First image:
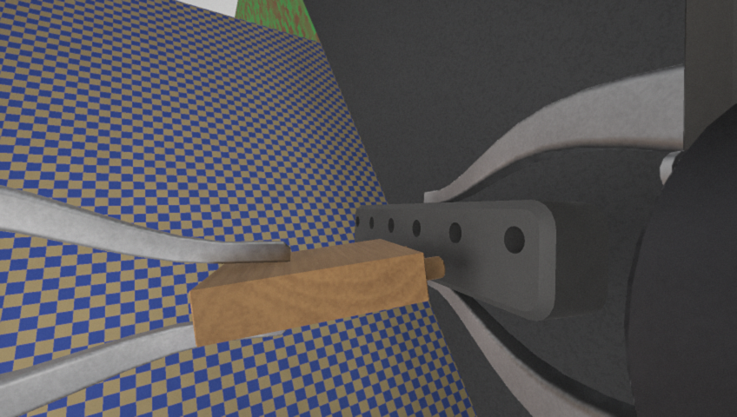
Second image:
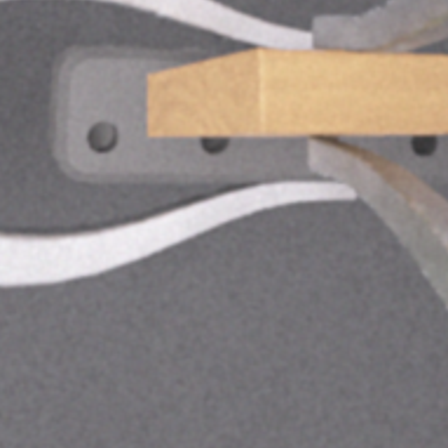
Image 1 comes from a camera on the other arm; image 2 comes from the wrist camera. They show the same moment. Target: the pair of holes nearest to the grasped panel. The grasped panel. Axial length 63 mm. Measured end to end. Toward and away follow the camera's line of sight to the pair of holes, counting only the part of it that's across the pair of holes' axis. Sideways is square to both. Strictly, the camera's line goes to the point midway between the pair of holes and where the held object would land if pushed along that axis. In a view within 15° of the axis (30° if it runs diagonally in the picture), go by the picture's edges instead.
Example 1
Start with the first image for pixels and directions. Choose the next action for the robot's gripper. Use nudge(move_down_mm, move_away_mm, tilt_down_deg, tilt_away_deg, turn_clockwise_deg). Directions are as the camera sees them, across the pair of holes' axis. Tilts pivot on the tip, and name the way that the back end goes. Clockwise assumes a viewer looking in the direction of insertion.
nudge(-7.0, -13.0, -7, -8, 1)
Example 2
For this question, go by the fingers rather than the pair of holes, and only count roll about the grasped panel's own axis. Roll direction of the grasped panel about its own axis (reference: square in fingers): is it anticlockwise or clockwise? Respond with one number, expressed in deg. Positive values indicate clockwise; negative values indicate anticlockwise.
0
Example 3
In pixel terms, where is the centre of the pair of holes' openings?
(480, 235)
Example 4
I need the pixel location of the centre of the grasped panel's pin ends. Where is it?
(423, 259)
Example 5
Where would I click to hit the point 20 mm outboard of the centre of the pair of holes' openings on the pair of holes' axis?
(422, 236)
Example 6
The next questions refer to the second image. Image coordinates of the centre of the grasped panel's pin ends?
(226, 108)
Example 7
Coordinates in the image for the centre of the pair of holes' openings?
(159, 138)
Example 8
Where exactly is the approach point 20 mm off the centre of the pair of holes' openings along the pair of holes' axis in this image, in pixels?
(179, 151)
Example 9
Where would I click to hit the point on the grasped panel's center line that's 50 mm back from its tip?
(341, 96)
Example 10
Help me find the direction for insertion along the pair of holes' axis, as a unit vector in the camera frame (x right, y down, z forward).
[-0.24, 0.02, 0.97]
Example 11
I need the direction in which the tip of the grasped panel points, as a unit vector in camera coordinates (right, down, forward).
[-0.35, 0.16, 0.92]
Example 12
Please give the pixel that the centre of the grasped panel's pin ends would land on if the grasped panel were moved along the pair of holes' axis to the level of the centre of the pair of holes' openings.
(211, 102)
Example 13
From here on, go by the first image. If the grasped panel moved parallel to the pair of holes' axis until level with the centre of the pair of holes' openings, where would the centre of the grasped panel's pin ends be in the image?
(456, 258)
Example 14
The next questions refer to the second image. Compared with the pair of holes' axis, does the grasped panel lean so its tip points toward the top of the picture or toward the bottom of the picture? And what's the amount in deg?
down, 10°
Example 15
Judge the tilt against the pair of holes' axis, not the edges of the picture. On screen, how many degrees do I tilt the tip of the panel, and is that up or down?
10°, up
